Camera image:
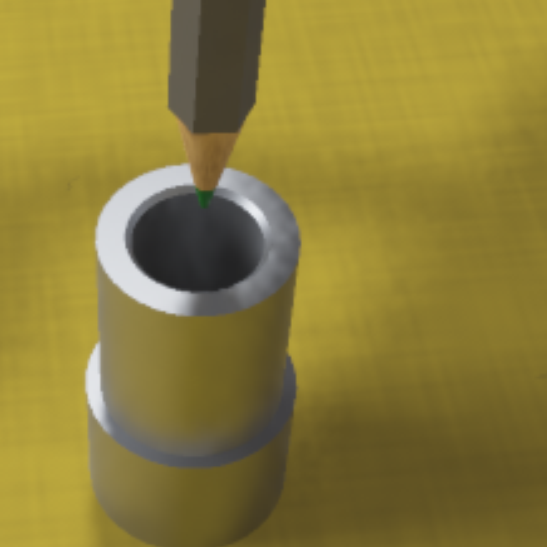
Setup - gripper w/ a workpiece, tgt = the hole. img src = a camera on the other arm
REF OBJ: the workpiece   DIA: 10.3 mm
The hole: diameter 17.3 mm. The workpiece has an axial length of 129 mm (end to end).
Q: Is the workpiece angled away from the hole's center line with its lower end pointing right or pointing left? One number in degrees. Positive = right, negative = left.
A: -1
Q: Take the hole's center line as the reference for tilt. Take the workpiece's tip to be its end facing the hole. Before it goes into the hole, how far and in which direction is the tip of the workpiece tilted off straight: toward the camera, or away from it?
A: 2° away from the camera
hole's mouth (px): (198, 237)
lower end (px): (204, 205)
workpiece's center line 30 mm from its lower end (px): (217, 26)
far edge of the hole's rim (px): (200, 188)
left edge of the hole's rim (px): (131, 233)
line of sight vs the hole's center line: 42°
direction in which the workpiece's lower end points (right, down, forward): [0.00, 0.62, 0.79]
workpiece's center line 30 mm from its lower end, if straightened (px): (213, 19)
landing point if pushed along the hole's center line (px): (202, 238)
